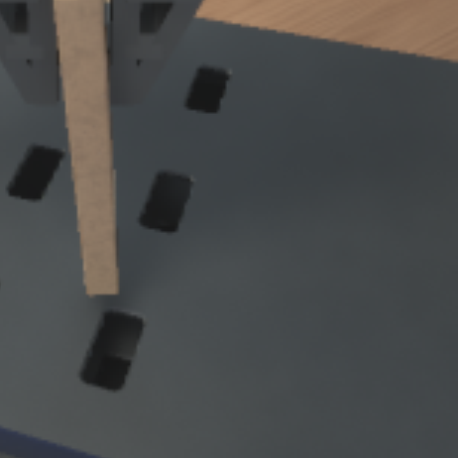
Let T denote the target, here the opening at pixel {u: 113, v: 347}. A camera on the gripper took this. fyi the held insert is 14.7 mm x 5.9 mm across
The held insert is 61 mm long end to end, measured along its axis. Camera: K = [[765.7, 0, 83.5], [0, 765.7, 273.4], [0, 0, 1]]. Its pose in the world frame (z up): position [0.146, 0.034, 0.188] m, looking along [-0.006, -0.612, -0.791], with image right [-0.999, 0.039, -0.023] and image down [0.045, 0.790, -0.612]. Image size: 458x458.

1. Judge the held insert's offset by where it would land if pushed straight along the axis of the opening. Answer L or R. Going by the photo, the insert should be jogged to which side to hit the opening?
R
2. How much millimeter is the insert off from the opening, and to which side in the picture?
2 mm to the left
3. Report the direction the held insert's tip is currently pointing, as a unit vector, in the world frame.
[-0.05, -0.03, -1.00]
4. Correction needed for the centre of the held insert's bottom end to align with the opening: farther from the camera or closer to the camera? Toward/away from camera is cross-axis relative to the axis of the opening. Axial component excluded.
Closer
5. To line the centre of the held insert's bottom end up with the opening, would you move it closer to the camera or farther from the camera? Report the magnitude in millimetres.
13 mm closer
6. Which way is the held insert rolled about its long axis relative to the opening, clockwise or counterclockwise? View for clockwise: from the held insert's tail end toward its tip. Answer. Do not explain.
Counterclockwise
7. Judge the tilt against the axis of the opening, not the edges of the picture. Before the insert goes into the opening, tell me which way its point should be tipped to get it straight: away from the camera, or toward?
Toward
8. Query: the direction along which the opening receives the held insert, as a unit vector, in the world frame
[0.00, 0.00, -1.00]
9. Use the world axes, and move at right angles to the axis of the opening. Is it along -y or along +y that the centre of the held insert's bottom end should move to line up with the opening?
+y
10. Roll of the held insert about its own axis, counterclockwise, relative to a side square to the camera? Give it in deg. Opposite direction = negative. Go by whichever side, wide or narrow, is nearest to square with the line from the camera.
-3
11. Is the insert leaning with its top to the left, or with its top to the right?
Top to the left
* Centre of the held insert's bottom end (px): (102, 261)
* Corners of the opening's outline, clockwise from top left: (107, 306), (146, 316), (121, 391), (79, 379)
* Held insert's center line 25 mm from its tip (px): (94, 167)
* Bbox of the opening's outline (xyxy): [79, 306, 146, 391]
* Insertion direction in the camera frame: [0.02, 0.61, 0.79]
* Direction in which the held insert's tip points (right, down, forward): [0.07, 0.59, 0.81]
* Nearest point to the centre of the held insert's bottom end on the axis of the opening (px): (114, 320)
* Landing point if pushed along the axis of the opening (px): (102, 289)
